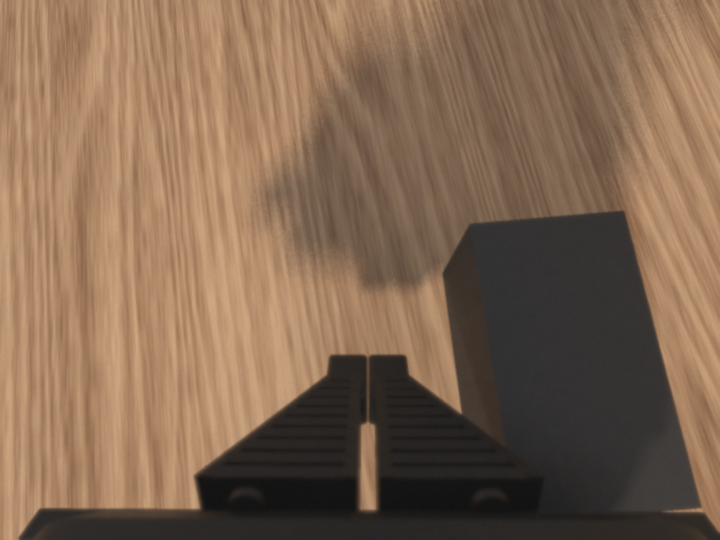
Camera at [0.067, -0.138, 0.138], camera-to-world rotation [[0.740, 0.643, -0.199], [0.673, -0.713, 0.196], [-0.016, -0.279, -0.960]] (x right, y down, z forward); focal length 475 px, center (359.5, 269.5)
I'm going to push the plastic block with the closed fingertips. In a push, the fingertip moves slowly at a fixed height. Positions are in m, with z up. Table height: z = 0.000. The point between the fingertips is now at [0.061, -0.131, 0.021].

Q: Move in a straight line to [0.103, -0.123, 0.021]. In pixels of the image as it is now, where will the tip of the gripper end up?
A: [527, 470]

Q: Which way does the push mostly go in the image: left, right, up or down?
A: right

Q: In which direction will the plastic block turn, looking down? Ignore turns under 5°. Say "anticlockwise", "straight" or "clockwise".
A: anticlockwise

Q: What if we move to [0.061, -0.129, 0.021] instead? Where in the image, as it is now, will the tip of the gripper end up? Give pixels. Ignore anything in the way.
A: [372, 361]

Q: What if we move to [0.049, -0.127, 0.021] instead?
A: [342, 322]

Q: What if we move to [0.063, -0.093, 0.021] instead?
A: [471, 264]

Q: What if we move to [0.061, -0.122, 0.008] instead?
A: [388, 348]

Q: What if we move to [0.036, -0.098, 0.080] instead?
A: [390, 52]
